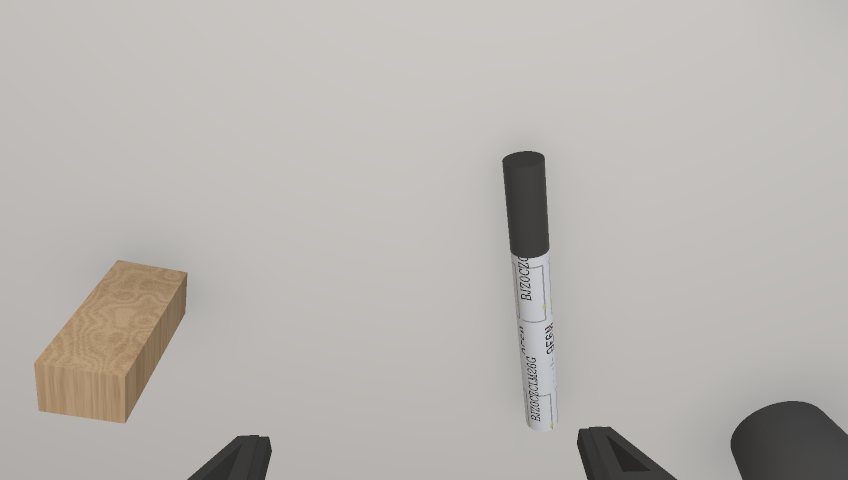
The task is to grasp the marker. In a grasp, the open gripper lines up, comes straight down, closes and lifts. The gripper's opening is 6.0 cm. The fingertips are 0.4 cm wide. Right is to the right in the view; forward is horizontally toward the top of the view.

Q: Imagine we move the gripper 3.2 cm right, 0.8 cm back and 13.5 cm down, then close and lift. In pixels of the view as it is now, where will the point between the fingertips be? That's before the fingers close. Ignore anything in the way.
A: (498, 186)

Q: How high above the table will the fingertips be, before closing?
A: 0.6 cm

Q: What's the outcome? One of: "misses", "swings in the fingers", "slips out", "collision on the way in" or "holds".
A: holds
